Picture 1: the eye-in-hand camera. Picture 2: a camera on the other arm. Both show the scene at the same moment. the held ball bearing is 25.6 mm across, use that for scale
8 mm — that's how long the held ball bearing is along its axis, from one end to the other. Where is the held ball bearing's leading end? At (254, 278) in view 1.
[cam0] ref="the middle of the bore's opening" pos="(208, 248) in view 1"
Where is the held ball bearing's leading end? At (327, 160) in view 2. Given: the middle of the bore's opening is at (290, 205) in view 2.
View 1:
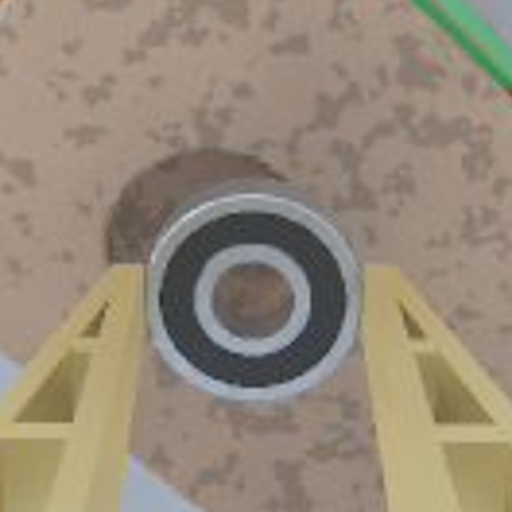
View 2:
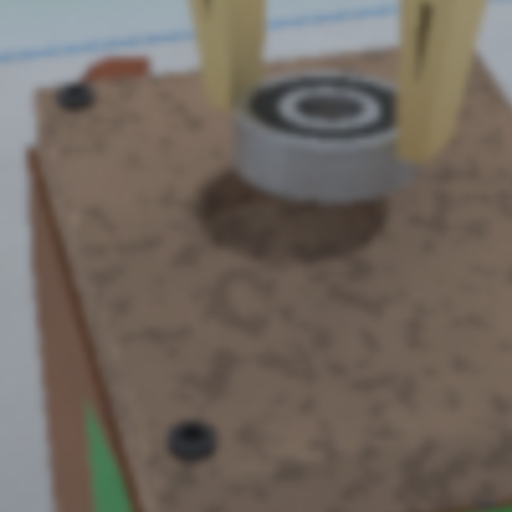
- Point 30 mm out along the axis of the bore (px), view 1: (213, 370)
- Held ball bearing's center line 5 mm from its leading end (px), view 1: (253, 292)
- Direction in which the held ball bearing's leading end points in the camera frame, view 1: [0.05, -0.23, 0.97]
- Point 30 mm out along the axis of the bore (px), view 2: (295, 16)
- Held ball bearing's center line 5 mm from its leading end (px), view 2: (328, 126)
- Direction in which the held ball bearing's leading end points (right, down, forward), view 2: [-0.02, 0.93, 0.37]
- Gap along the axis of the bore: 9.1 mm
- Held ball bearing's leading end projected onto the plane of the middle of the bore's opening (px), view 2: (325, 216)
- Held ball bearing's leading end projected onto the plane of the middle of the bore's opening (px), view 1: (250, 245)
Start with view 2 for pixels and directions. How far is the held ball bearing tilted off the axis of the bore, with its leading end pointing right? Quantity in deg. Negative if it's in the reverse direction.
0
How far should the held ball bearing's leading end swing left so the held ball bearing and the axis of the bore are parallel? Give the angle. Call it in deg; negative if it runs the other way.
0
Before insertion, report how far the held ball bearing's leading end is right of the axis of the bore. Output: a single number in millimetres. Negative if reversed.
4.9
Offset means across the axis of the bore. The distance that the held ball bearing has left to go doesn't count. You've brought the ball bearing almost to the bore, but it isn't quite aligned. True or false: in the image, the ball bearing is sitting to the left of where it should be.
False
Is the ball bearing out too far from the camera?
No
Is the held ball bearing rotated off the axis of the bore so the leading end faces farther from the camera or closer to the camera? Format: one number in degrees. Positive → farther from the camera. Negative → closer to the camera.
-8
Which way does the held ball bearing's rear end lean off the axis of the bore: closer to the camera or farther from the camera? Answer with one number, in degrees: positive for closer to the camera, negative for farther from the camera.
-8
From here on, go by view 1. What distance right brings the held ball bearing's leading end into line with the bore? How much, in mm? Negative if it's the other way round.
-5.4
